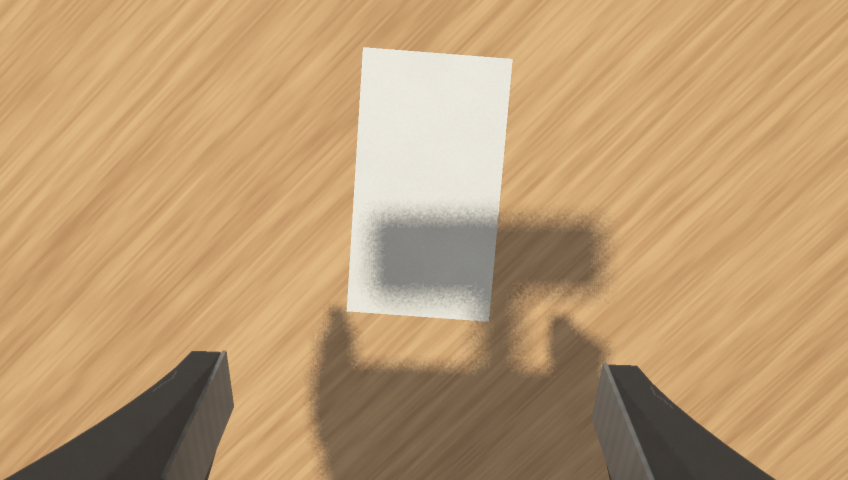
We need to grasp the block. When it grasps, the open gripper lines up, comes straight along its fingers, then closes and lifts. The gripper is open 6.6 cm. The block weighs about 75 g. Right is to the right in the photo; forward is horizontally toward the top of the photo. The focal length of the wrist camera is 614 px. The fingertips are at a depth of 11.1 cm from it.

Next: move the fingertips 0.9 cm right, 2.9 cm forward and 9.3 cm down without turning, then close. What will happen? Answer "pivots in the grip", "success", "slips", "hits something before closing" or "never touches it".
success

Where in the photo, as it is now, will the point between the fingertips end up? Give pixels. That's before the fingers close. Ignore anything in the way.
(445, 197)

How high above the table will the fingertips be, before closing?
0.6 cm

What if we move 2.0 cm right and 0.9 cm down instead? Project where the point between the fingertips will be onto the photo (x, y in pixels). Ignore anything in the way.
(517, 368)

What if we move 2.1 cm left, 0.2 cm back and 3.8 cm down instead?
(329, 338)
